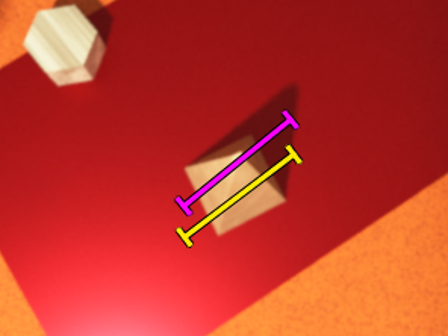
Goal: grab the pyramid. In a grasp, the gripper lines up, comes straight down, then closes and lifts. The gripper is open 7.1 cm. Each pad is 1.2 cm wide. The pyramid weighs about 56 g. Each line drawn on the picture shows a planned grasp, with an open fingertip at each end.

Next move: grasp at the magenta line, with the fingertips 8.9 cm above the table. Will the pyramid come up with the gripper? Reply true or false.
true
